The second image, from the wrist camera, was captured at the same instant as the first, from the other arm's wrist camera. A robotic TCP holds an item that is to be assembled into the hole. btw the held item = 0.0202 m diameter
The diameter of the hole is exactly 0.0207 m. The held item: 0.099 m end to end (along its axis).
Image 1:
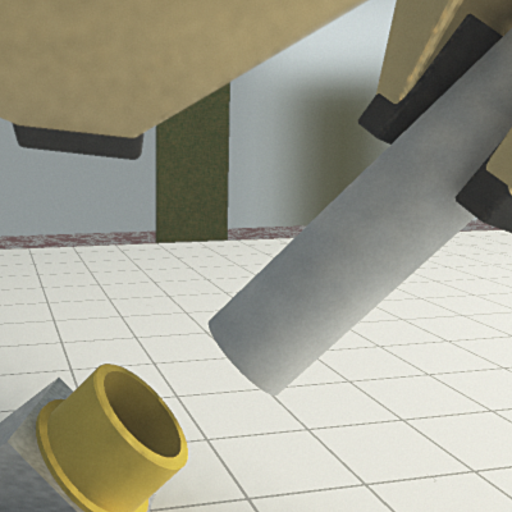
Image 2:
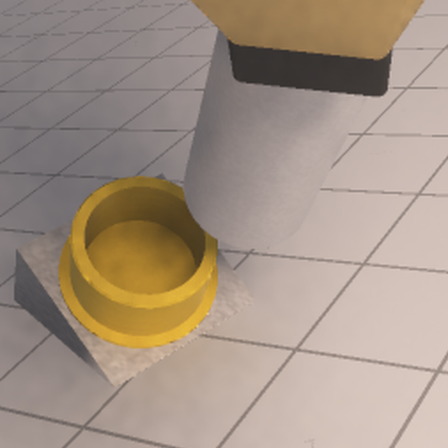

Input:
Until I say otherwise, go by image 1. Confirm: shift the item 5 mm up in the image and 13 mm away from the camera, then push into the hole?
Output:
Not yet. That move goes the wrong way. Move the item 5 mm up in the image and 13 mm toward the camera. Then push it straight in.
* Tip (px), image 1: (243, 356)
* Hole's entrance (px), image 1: (143, 412)
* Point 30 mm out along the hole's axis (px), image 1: (250, 310)
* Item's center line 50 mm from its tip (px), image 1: (428, 183)
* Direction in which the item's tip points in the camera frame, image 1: [-0.67, 0.71, 0.22]
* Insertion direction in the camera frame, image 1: [-0.67, 0.71, 0.22]
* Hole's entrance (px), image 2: (146, 239)
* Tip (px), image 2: (247, 191)
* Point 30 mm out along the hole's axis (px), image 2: (161, 148)
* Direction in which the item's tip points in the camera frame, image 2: [-0.27, 0.35, 0.90]
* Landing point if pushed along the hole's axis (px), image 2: (228, 243)
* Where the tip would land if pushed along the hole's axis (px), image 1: (179, 415)
